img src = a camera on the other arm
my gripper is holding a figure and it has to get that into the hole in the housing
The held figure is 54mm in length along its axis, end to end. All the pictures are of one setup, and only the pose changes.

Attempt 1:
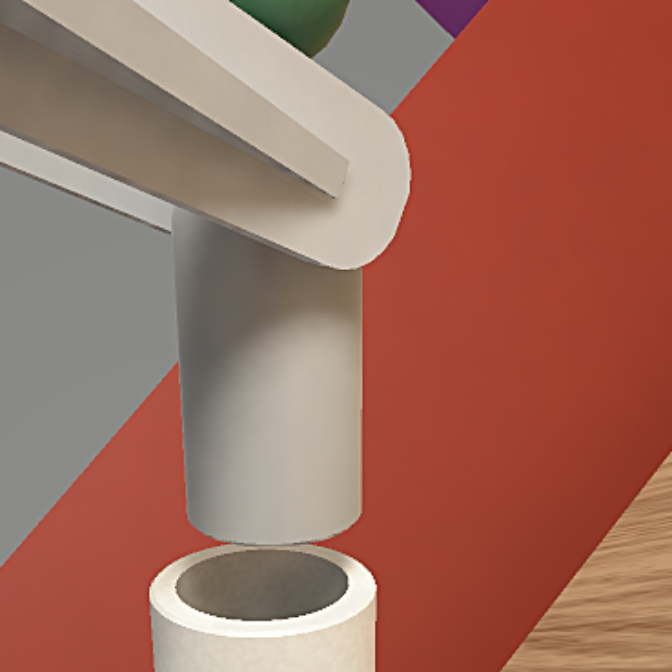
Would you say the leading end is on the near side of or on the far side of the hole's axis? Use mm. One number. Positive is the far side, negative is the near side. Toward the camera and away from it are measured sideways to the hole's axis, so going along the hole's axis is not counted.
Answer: 1

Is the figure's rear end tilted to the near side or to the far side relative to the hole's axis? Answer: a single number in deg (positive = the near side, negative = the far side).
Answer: 0

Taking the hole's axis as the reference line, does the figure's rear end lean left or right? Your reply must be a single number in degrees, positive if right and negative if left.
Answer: 0

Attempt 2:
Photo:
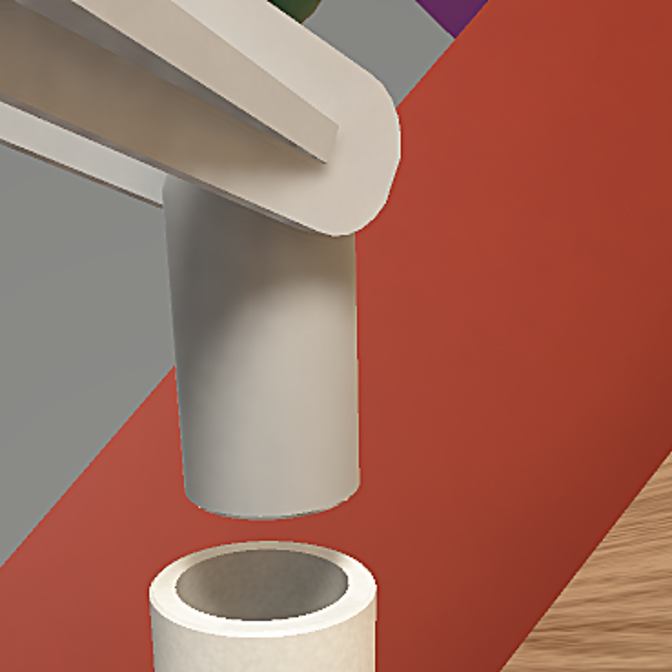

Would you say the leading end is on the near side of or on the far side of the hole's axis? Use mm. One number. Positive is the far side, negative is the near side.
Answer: 2

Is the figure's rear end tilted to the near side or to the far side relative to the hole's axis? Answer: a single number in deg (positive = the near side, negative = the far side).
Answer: 0

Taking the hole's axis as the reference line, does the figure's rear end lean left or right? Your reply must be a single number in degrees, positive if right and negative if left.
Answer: -1

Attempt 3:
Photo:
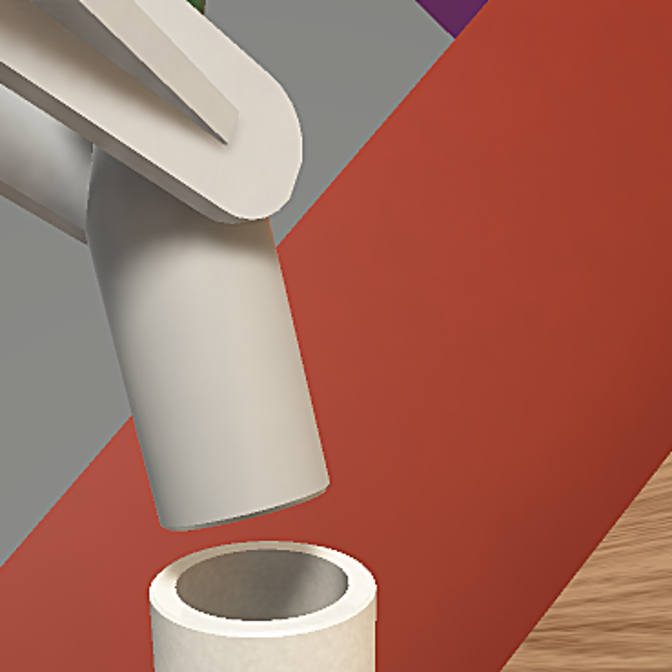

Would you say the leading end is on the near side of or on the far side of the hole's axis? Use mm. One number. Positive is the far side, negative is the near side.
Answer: 1

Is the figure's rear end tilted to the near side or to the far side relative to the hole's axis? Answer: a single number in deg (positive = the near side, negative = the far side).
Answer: -14

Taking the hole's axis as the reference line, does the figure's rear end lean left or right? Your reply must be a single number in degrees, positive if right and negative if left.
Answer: -12

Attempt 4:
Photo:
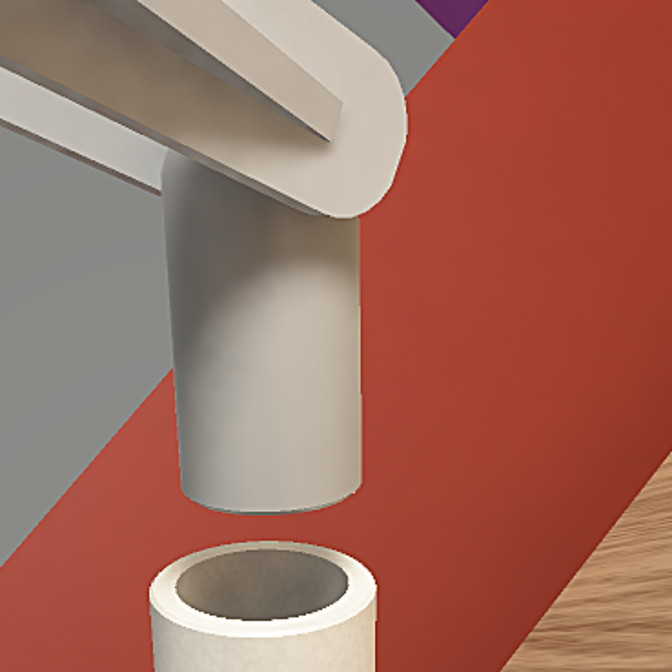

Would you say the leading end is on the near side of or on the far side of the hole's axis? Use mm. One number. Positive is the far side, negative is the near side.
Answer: -2

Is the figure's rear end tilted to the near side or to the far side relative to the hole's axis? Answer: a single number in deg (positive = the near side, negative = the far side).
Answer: -2

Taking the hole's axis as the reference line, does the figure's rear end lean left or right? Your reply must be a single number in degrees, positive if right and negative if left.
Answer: -1

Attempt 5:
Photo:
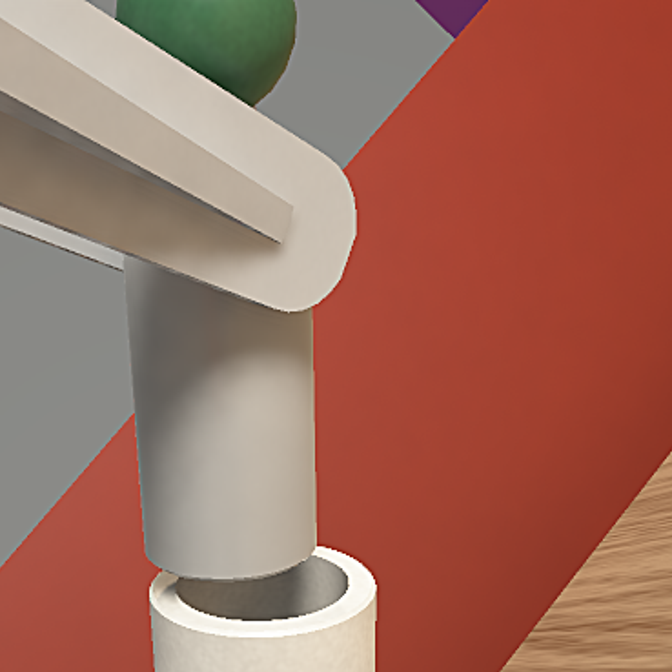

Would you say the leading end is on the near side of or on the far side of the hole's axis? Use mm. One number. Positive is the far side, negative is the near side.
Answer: 1

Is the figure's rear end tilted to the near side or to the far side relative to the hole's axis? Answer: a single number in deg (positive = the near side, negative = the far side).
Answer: -1

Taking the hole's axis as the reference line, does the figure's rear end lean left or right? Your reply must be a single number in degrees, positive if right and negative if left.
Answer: 0

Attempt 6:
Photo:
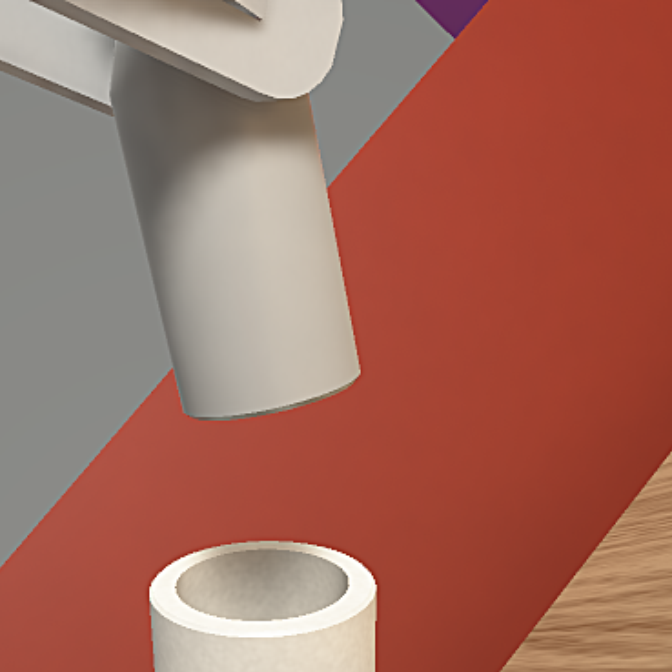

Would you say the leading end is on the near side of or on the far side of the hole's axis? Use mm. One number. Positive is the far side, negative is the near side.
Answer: 1

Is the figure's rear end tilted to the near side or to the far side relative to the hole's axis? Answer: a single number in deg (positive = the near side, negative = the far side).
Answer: -6

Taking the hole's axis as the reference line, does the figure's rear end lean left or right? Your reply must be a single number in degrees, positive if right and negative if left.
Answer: -10

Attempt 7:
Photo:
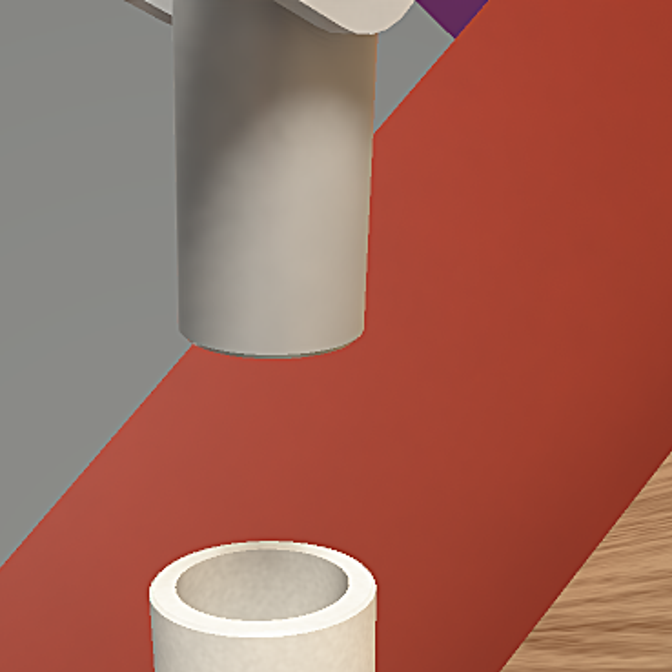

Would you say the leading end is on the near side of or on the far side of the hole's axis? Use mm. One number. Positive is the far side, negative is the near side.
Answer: 1

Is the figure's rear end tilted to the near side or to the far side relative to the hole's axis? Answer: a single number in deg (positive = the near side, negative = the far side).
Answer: 3

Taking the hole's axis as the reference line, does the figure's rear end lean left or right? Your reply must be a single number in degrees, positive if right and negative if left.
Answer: 2

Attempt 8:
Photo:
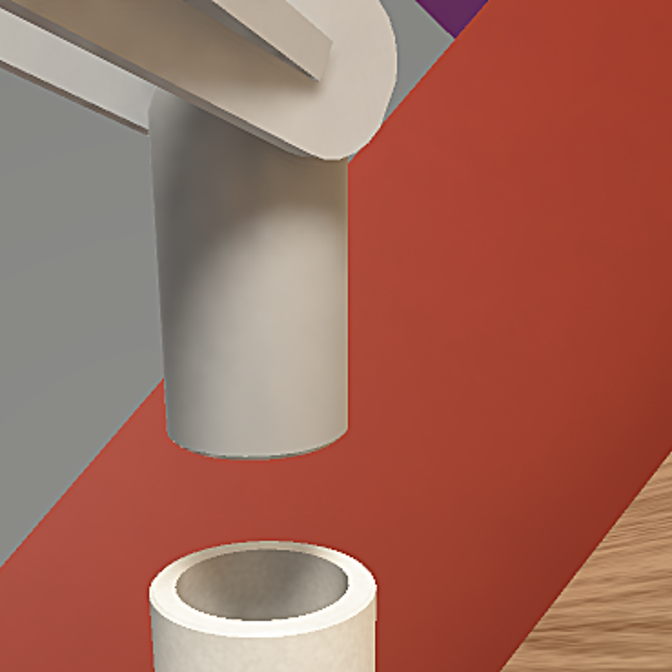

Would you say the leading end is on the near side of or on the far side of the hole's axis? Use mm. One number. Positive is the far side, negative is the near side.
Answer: 0

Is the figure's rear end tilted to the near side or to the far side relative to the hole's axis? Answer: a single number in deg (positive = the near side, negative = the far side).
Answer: 0

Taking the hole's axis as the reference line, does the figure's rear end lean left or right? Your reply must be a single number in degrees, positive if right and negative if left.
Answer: 0
